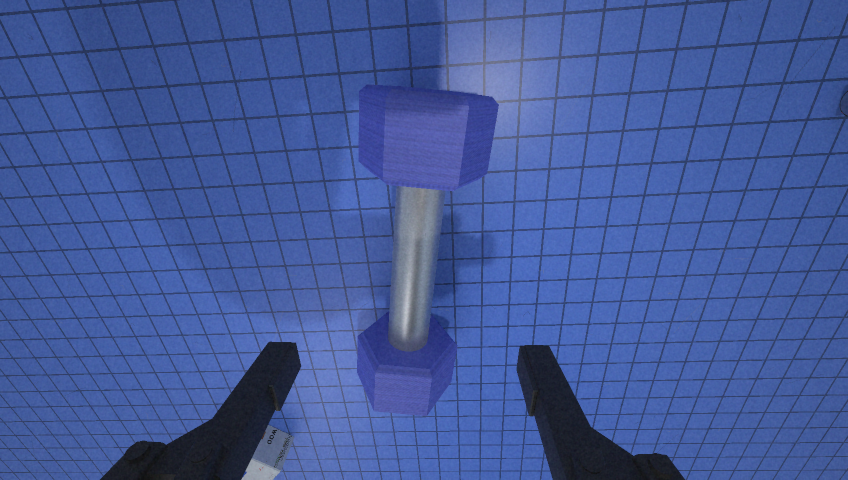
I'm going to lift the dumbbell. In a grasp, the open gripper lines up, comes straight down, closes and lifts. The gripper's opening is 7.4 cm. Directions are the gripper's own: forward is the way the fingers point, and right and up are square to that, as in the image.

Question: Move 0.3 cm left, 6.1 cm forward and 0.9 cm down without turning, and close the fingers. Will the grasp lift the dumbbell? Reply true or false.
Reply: false

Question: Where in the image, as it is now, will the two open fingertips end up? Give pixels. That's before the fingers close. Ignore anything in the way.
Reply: [339, 280] and [483, 281]

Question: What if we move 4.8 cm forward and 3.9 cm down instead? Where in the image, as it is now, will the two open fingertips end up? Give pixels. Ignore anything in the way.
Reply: [346, 343] and [489, 345]

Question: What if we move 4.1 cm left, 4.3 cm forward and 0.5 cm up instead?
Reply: [241, 274] and [404, 275]

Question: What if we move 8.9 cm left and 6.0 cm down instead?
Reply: [117, 457] and [288, 462]

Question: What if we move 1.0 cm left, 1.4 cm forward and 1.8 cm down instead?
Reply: [294, 362] and [479, 365]
